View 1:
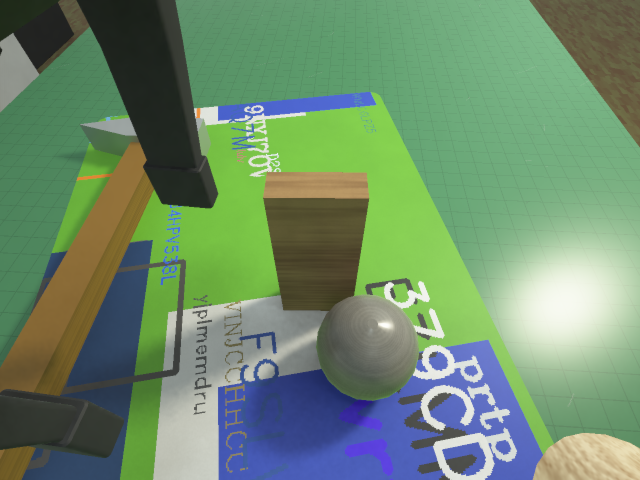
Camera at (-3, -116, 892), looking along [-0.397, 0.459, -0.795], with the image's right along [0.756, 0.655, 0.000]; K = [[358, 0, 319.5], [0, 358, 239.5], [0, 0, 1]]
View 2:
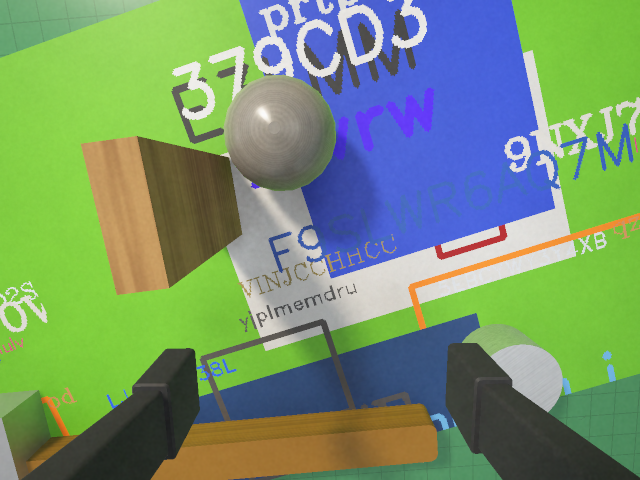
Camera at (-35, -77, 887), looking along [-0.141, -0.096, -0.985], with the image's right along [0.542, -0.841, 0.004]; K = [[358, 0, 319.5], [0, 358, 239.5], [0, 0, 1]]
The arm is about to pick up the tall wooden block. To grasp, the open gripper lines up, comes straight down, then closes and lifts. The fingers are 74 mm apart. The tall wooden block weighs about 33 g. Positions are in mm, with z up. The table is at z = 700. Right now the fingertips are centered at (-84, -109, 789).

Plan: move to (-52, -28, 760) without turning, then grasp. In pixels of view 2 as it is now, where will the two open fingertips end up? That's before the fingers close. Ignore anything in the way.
(65, 144) and (281, 140)

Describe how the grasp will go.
It's held firmly, and lifts cleanly.

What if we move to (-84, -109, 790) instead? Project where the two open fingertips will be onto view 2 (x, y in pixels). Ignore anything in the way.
(197, 381) and (447, 377)

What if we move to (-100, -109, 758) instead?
(204, 368) and (394, 364)
